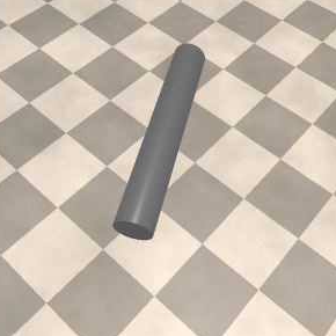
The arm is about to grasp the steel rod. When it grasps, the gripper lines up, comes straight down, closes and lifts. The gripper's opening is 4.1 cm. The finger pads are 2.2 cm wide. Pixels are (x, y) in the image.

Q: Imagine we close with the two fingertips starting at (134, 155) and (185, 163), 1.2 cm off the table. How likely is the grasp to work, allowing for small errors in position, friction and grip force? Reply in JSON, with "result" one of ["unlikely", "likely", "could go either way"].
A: {"result": "could go either way"}
